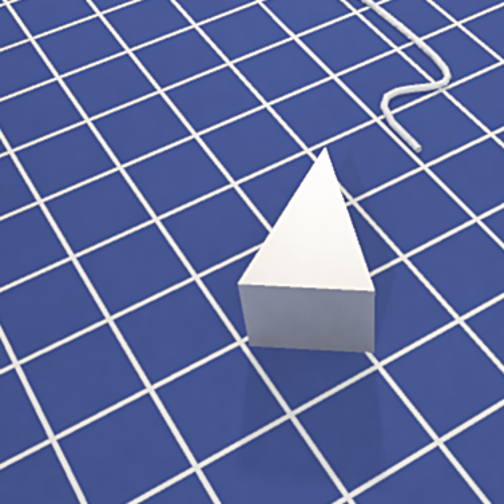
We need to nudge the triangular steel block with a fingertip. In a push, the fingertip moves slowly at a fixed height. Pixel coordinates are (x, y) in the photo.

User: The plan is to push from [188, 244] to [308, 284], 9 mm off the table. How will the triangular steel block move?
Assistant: It slides along with almost no turn.
